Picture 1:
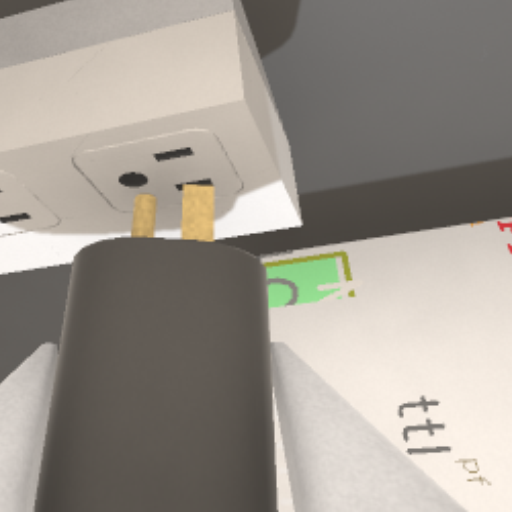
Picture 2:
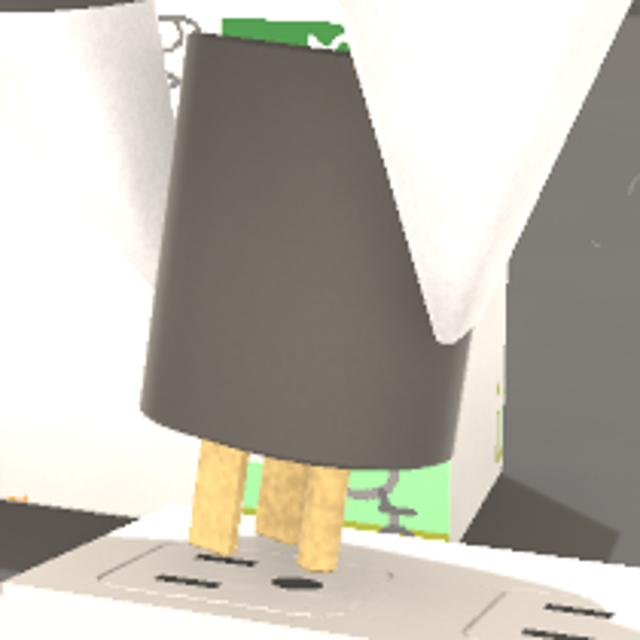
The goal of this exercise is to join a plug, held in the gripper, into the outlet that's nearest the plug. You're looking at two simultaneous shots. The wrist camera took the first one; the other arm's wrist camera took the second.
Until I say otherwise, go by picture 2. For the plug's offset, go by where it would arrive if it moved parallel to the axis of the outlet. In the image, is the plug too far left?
No
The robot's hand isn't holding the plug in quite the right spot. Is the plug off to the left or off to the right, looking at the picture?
It's off to the right.
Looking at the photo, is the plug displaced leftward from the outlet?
No
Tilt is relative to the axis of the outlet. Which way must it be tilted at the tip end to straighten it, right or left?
right
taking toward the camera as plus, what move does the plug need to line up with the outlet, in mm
+9 mm
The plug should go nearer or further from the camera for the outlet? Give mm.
Nearer, 9 mm.
